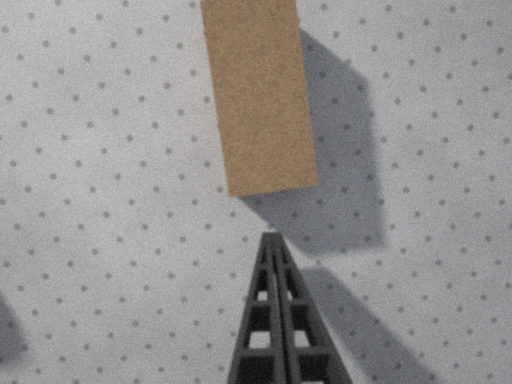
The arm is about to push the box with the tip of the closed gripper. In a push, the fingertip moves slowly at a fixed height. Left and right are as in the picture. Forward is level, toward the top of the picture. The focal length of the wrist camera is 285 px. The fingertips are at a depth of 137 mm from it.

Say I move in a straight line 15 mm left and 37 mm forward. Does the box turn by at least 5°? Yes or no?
Yes
